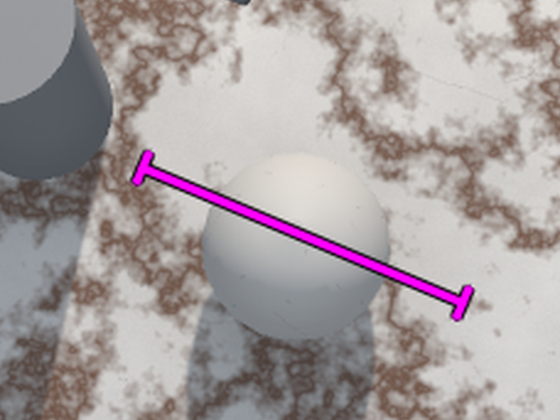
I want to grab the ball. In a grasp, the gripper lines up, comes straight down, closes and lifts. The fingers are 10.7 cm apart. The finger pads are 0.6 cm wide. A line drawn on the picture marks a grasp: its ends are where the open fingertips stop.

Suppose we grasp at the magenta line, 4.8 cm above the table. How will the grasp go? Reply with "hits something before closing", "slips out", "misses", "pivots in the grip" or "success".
slips out
